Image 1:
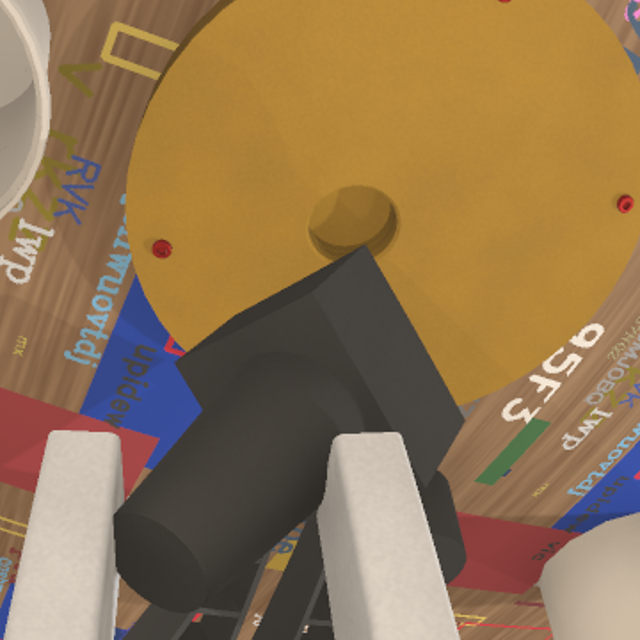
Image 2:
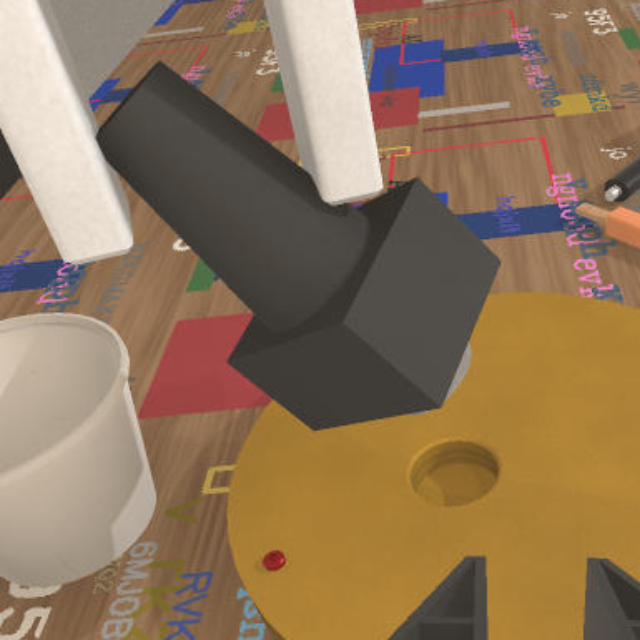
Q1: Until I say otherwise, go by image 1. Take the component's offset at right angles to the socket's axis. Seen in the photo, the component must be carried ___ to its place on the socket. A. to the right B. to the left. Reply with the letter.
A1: A

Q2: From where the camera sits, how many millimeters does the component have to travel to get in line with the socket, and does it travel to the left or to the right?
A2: 4 mm, to the right

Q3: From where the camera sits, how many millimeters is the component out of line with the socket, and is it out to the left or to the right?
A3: 4 mm, to the left

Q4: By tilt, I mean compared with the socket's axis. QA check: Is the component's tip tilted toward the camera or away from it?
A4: The tip is tilted 22° away from the camera.

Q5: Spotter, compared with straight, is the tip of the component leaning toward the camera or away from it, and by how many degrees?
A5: Away from the camera, 22°

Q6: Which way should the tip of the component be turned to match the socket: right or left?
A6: Left

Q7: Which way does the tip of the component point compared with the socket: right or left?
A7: Right

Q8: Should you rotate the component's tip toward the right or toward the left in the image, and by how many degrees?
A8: Toward the left, 25°

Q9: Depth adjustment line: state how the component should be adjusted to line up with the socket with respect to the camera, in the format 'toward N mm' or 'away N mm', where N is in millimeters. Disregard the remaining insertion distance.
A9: toward 6 mm

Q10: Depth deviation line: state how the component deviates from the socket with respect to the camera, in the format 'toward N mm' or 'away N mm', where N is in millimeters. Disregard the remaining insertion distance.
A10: away 6 mm
